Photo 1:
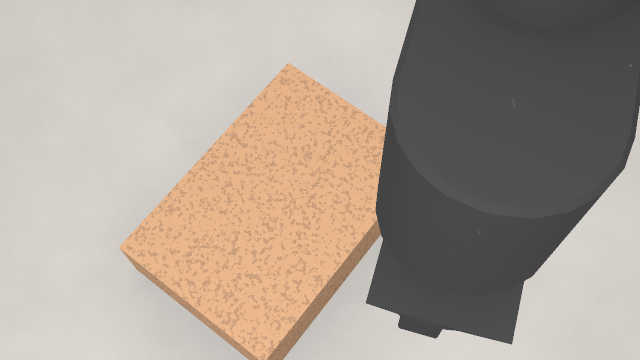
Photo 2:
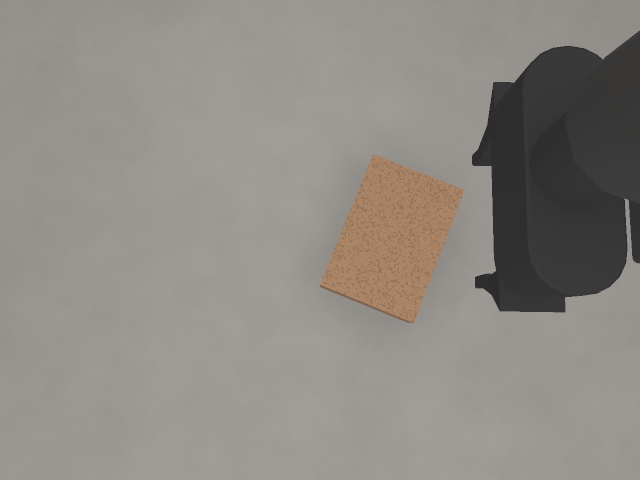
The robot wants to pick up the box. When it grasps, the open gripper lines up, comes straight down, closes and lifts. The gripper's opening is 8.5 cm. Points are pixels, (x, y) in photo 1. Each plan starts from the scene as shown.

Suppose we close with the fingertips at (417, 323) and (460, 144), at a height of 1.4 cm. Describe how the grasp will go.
The fingers miss it, and close on air.

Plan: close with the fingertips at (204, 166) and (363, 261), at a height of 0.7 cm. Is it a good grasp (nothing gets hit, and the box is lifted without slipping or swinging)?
Yes

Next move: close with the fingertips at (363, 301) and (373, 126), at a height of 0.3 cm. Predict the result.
It slips out as the fingers close.

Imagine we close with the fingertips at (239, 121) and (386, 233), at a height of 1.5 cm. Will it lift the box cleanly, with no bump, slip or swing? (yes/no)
yes
